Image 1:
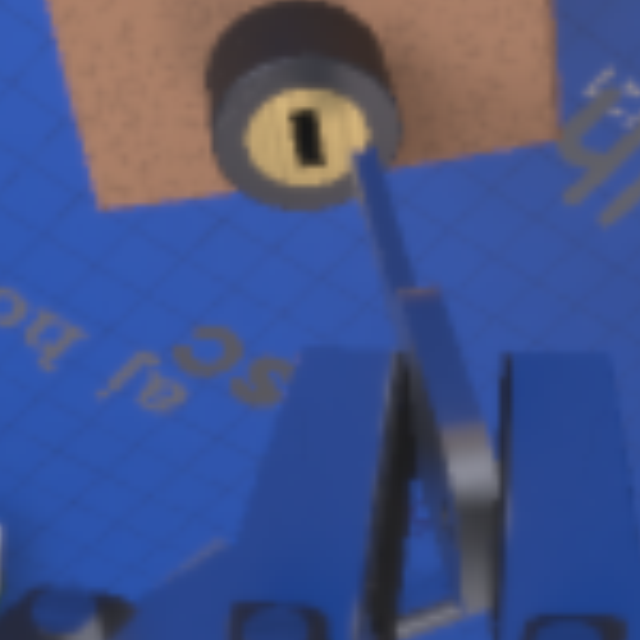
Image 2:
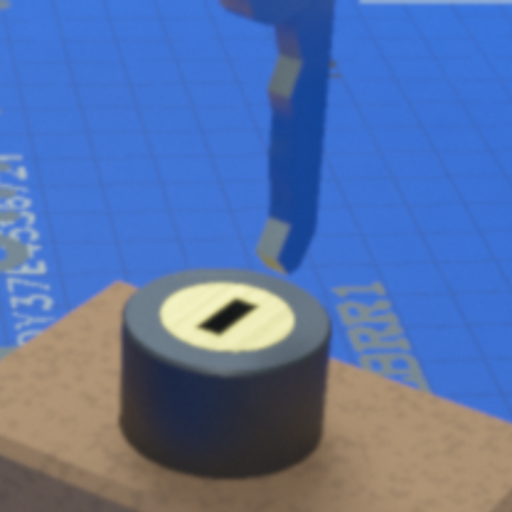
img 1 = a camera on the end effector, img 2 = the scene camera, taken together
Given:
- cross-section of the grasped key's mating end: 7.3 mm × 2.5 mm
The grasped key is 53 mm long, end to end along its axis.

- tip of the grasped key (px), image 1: (361, 157)
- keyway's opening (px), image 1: (307, 138)
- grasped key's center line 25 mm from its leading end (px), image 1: (408, 323)
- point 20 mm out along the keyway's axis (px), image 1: (327, 253)
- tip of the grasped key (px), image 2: (283, 267)
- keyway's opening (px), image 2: (227, 316)
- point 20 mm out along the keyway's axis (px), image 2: (238, 133)
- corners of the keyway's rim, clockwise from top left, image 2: (192, 327), (235, 296), (261, 306), (219, 337)
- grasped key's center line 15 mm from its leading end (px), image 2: (293, 131)
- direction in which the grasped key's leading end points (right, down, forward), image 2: [-0.07, 0.76, 0.64]
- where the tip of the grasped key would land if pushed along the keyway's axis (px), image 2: (279, 327)
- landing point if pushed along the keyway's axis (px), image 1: (352, 121)
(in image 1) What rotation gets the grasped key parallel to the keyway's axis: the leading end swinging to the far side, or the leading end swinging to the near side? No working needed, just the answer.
far side
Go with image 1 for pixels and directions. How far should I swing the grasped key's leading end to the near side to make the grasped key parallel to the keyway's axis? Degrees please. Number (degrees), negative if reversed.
-4
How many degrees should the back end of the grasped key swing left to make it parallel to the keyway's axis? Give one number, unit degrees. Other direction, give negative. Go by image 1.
+2
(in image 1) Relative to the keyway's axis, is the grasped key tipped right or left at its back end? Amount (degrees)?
right, 2°
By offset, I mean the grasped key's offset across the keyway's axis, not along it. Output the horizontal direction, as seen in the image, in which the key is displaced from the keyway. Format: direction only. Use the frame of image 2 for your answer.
right
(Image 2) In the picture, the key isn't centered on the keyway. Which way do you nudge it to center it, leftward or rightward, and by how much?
Leftward, 5 mm
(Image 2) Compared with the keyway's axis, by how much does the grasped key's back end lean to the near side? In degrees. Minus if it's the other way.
+4
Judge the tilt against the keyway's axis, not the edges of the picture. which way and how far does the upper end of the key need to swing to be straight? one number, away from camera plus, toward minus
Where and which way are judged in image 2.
+4°
